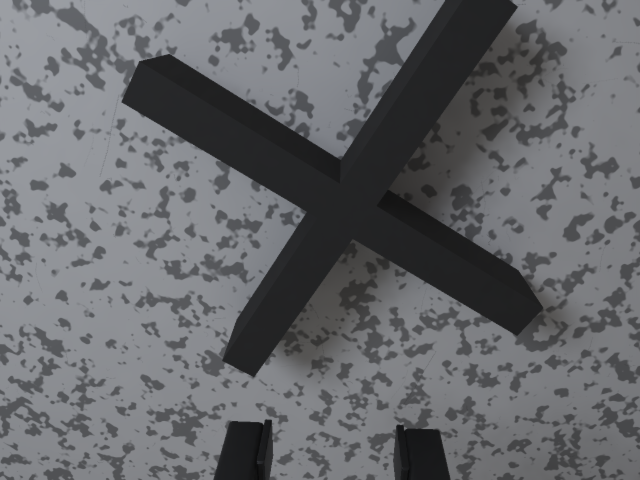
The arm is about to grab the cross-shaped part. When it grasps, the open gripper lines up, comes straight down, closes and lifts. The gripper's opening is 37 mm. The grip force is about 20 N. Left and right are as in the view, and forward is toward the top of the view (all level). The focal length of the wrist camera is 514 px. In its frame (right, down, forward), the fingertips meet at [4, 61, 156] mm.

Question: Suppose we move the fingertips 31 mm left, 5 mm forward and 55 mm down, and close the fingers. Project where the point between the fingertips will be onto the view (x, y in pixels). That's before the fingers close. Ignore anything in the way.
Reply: [259, 323]

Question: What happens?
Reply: It's held firmly, and lifts cleanly.

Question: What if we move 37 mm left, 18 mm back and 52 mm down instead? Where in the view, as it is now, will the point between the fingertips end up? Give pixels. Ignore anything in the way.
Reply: [247, 373]
